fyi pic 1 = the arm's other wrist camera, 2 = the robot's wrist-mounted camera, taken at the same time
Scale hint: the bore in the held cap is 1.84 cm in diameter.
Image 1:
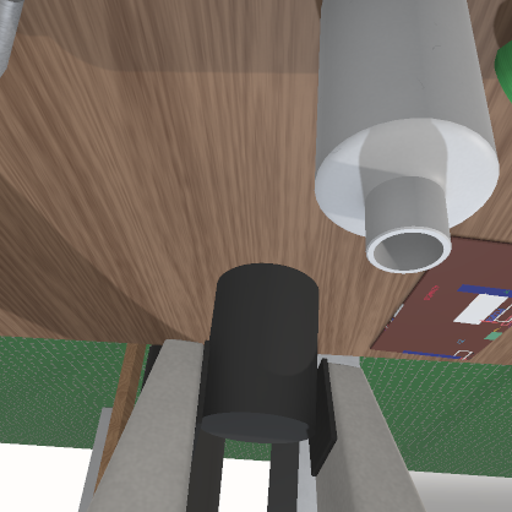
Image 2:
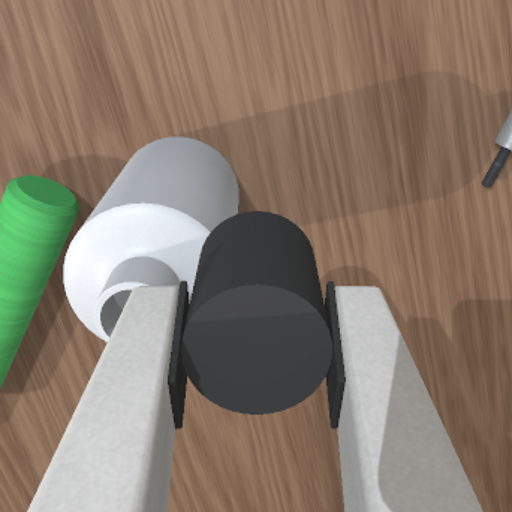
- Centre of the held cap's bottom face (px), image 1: [267, 289]
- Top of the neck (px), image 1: [408, 252]
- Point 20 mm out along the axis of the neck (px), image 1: [414, 342]
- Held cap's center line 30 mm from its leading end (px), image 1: [256, 427]
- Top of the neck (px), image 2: [133, 319]
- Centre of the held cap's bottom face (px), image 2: [257, 264]
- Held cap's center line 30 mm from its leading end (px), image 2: [256, 351]
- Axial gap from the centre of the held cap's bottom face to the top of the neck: 5.5 mm
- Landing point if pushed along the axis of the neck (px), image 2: [257, 252]
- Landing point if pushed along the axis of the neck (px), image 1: [269, 268]

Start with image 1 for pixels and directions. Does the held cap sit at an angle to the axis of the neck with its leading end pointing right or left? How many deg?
0 degrees

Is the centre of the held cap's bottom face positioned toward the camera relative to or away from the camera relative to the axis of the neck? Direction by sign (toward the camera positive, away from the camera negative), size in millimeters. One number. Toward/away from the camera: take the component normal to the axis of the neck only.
-6.2
